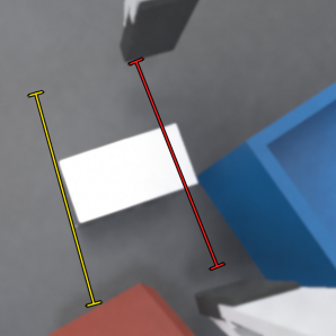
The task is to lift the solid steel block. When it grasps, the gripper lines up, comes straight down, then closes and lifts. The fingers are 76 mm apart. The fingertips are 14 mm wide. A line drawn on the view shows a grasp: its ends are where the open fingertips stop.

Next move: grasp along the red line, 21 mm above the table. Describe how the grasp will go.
It's held firmly, and lifts cleanly.
